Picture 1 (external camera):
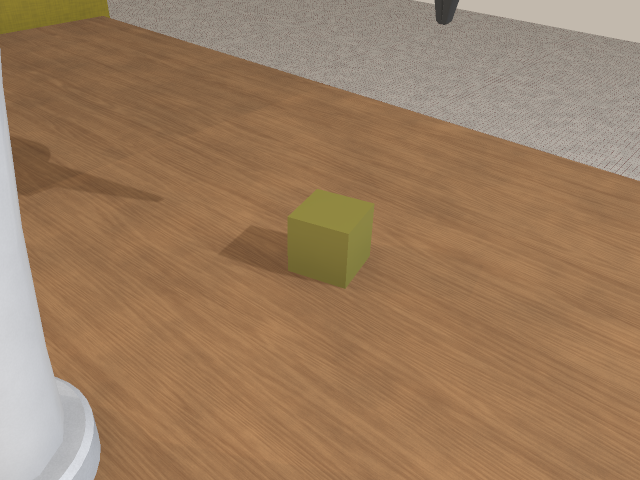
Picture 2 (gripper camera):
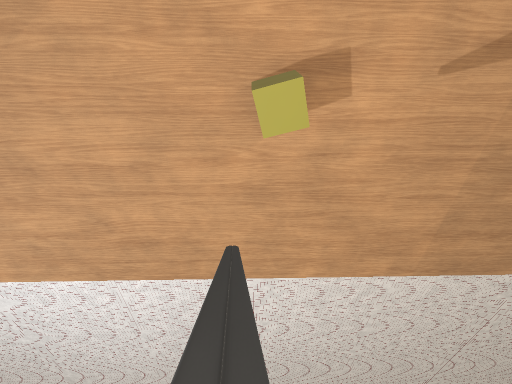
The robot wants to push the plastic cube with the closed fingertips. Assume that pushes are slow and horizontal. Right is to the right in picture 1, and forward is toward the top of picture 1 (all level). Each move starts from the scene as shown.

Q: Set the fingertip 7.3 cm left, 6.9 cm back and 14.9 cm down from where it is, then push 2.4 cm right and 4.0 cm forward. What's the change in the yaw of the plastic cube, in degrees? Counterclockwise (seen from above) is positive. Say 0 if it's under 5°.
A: 20

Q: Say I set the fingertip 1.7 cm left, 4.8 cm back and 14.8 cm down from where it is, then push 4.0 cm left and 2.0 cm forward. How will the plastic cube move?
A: It slides, and turns clockwise by about 30° (seen from above).

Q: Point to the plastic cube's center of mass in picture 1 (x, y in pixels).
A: (330, 237)

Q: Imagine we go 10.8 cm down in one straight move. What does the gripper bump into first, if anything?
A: Nothing

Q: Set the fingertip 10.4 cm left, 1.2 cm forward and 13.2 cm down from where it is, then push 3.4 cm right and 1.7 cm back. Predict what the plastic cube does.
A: It slides along with almost no turn.
